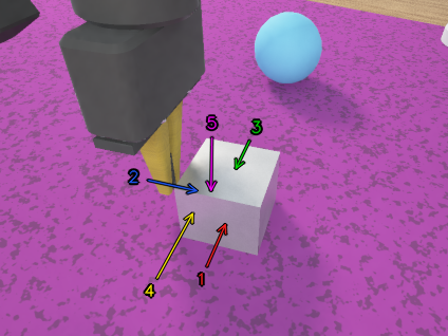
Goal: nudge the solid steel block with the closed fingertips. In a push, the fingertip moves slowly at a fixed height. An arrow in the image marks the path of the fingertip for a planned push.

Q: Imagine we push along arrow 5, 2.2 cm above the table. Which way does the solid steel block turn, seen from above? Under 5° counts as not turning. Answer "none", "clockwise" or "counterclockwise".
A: counterclockwise
